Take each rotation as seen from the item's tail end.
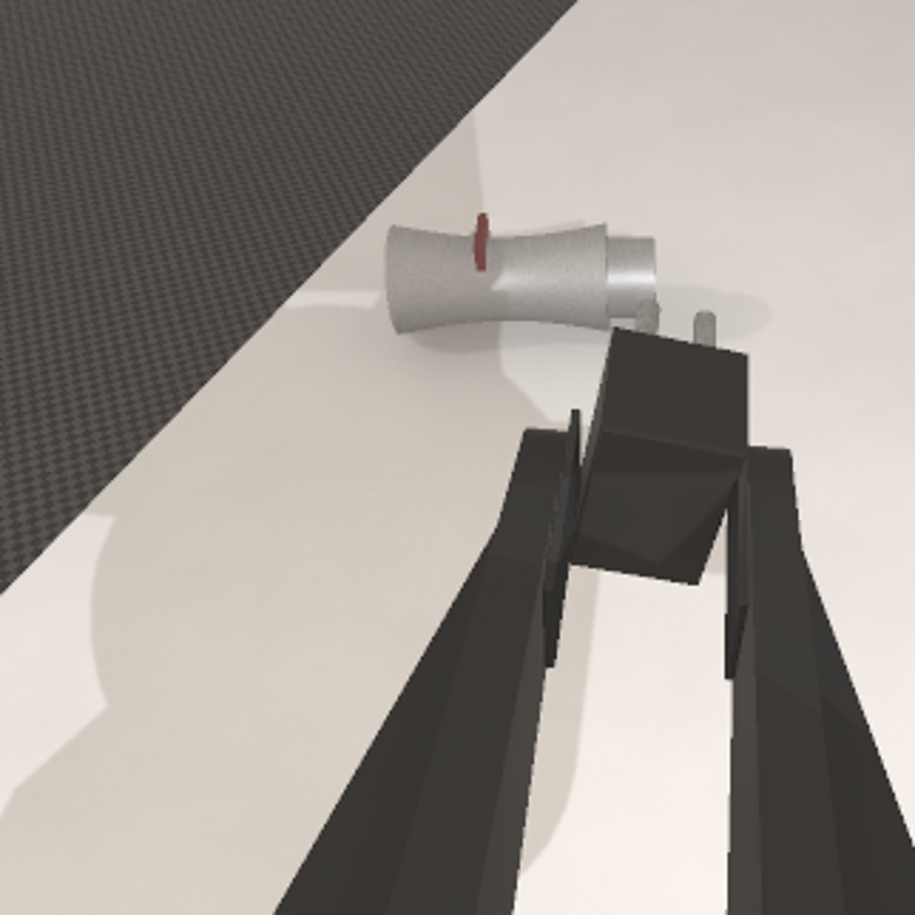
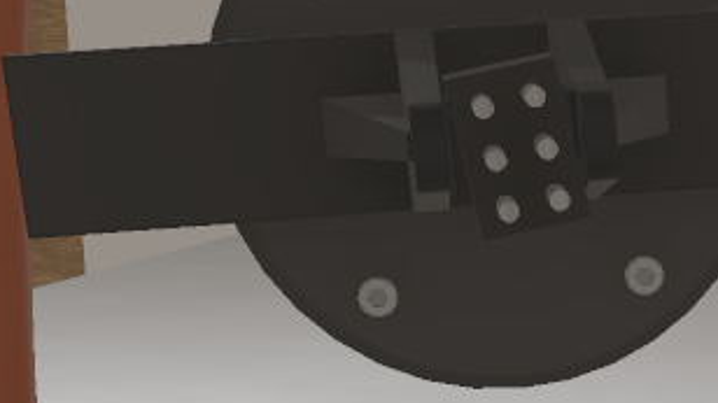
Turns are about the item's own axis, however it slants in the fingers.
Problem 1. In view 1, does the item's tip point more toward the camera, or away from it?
Away
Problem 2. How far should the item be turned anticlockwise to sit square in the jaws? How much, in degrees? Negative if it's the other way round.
8.5
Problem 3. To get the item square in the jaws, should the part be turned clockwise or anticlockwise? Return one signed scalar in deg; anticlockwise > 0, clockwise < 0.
8.5
